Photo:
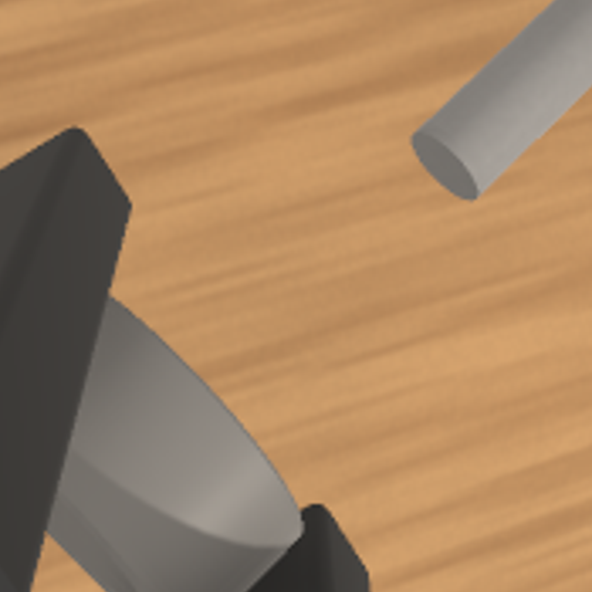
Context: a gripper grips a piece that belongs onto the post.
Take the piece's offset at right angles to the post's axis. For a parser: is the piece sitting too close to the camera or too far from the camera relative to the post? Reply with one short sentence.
It is too far from the camera.
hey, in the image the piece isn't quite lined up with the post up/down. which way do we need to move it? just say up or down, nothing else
down
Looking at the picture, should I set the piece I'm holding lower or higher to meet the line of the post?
lower
